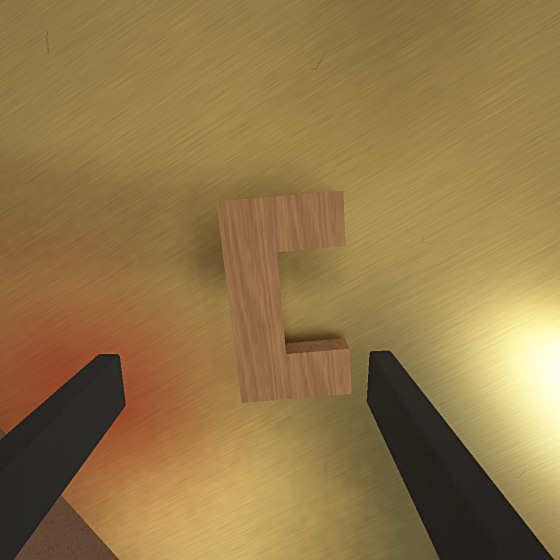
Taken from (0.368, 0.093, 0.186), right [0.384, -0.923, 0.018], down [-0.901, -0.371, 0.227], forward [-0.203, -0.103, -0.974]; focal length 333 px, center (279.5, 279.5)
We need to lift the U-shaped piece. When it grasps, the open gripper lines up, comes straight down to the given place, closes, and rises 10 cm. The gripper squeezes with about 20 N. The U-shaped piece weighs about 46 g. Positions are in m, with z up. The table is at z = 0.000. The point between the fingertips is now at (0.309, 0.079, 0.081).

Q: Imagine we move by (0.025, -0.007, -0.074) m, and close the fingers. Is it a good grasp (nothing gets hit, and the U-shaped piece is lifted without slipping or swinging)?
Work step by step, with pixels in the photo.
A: Open fingertips: (208, 274) and (361, 273)
Their height above the table: 0.007 m
Way in: clear.
The fingers overlap it by 0.008 m from their tips.
Width at the pads: 0.029 m
Once gripped, the pads press on it head-on.
Weight: about 46 g
Center of mass: (278, 301), 0.021 m horizontally from the middle of where it's gripped
The pads can hold that.
Answer: Yes

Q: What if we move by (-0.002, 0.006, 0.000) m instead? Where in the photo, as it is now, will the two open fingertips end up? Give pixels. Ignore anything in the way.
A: (107, 379) and (350, 376)

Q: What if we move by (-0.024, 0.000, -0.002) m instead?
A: (108, 430) and (337, 427)

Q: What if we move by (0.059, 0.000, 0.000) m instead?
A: (180, 217) and (450, 216)

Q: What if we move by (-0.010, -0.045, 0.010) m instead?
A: (232, 464) and (480, 460)

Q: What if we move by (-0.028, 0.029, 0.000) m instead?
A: (21, 417) and (259, 414)
